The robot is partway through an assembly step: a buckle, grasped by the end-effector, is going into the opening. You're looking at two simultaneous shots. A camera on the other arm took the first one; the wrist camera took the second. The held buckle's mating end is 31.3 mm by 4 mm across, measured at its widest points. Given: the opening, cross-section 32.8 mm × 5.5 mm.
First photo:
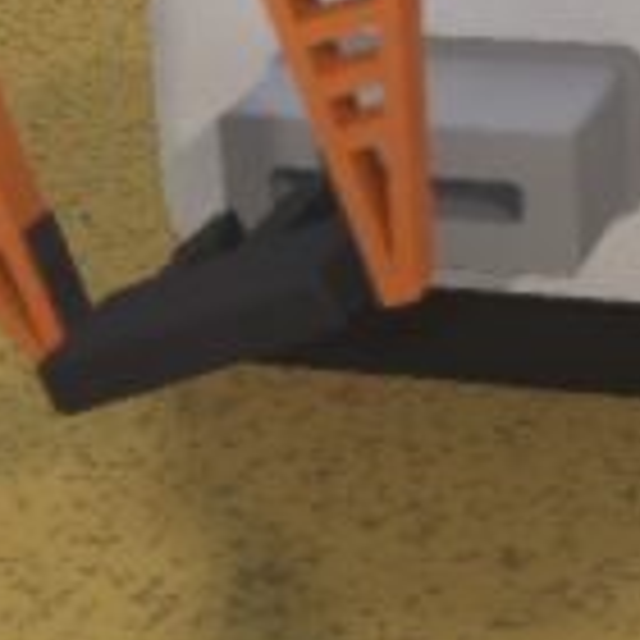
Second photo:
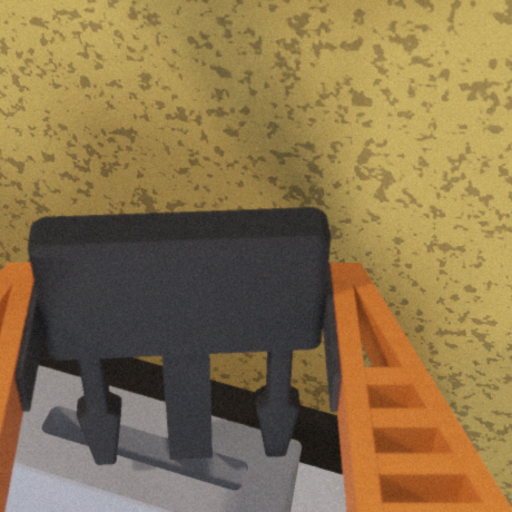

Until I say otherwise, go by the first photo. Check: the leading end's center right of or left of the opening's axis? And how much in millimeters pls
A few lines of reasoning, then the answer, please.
Leading end at (318, 196), opening at (395, 195)
Gap along the axis ≈ 5.0 mm
Pushed straight in, it lands at (333, 181)
Its miss has a component of 62.2 px left
Scale that way ≈ 7.67 px/mm
Offset = 62.2 / 7.67 = 8.1 mm
Answer: left, 8.1 mm
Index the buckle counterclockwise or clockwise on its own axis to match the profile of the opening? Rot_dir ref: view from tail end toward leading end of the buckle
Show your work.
Across its leading end, its midline runs from (311, 181) to (325, 210)
Matched to the opening, that would run from (317, 180) to (319, 211)
So it's rolled about 21° counterclockwise
Answer: clockwise
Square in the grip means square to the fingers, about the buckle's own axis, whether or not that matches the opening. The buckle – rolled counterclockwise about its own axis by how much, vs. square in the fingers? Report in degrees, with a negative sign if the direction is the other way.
3
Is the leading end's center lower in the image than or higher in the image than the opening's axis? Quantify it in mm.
higher, 0.9 mm
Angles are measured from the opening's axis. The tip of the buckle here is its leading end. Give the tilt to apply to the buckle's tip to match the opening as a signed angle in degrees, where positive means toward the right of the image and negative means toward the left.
+3°
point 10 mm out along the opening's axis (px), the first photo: (367, 225)
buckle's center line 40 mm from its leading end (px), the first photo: (198, 332)
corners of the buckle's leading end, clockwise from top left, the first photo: (213, 214), (413, 147), (426, 177), (226, 243)
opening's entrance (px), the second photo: (143, 446)
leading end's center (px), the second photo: (190, 449)
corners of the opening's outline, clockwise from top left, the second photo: (53, 404), (250, 463), (239, 492), (38, 431)
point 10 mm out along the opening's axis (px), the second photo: (142, 407)
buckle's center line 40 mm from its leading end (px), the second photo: (181, 254)
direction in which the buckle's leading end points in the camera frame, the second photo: [0.00, 0.72, 0.69]
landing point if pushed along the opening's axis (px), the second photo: (190, 468)
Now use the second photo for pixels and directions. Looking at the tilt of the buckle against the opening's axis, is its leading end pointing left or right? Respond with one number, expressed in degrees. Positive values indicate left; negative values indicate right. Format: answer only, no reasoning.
-3
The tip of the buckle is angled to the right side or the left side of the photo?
It is angled to the right side.
